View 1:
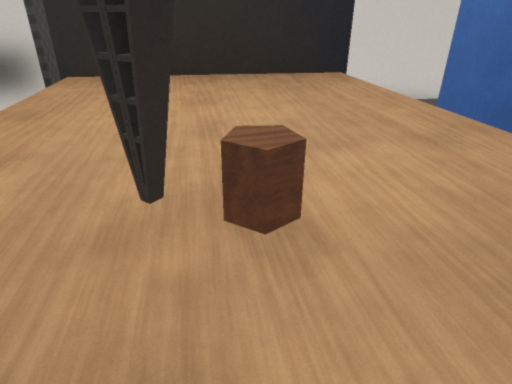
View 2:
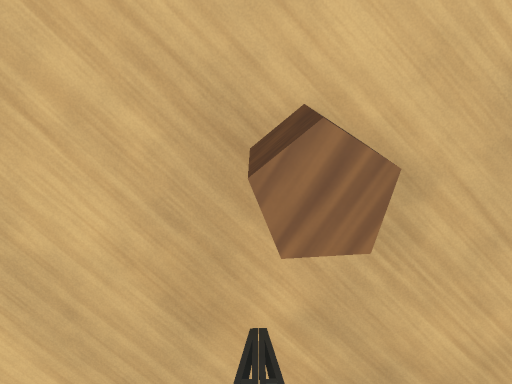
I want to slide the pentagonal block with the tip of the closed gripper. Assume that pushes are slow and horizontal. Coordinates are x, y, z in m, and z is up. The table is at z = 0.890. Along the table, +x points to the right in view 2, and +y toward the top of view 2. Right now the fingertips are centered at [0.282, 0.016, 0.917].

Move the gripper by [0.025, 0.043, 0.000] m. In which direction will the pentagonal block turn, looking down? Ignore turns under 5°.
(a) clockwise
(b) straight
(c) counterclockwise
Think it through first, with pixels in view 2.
The push goes from [258, 337] to [337, 221].
In view 2, it goes mostly up.
The center of mass is at [314, 177]. Projected to the push's height, it's at [316, 181].
The push's line passes right of the center of mass.
Pushing up, right of the center of mass, turns it counterclockwise.
Answer: c
